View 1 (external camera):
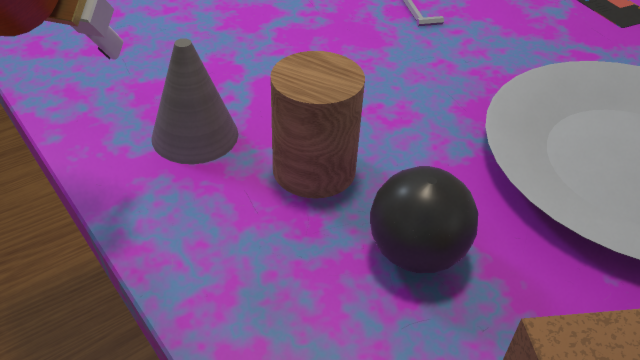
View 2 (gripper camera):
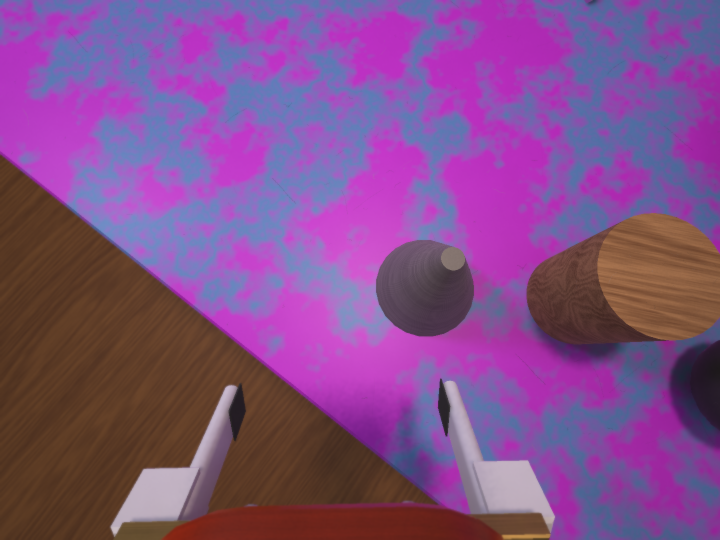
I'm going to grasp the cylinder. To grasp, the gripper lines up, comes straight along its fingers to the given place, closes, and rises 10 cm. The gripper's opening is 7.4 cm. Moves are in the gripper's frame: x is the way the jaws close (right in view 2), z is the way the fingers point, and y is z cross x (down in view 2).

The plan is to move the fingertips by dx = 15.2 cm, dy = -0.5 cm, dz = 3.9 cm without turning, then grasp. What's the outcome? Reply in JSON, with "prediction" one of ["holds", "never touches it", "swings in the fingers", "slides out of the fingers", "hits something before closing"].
{"prediction": "slides out of the fingers"}
